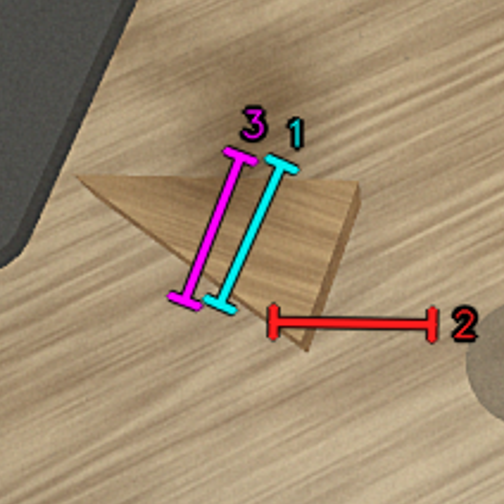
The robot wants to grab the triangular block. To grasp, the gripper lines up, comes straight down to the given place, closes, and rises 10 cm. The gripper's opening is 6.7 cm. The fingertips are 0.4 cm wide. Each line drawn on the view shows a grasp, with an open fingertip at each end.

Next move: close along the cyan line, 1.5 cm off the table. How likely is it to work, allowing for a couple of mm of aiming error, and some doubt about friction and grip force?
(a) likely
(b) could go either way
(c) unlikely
a
